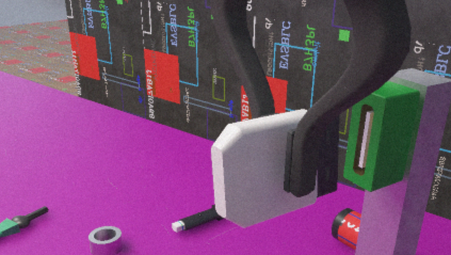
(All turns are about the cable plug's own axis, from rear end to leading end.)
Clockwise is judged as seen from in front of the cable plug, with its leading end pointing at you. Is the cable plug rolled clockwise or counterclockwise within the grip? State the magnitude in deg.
clockwise, 7°
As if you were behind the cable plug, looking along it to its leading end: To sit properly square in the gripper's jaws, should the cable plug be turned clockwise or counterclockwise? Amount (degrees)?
clockwise, 7°
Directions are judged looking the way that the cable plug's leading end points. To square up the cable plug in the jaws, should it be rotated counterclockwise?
no
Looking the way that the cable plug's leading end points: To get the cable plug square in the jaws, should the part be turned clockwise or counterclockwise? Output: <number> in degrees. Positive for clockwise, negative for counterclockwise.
+7
